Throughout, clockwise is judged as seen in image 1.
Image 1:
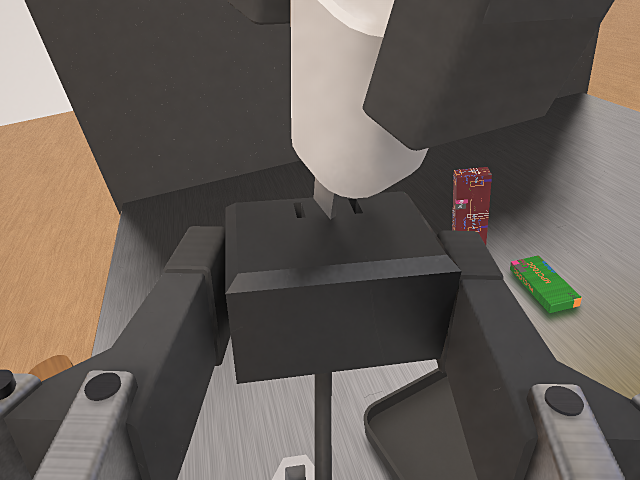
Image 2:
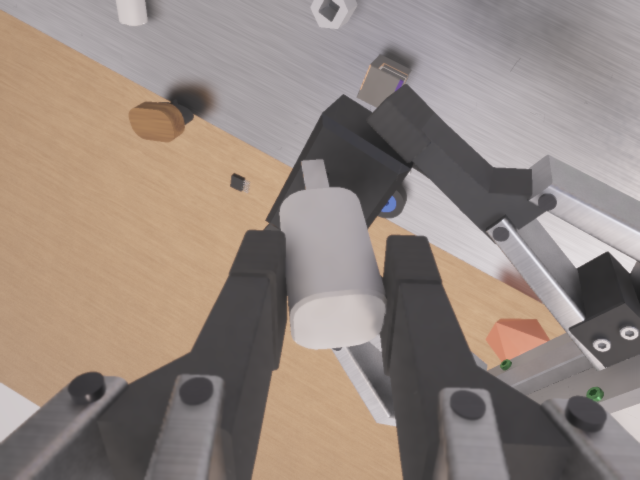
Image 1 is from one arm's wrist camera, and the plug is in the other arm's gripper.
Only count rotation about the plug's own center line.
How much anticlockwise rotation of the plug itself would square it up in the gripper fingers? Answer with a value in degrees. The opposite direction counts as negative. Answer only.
0

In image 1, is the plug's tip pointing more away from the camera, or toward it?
Away
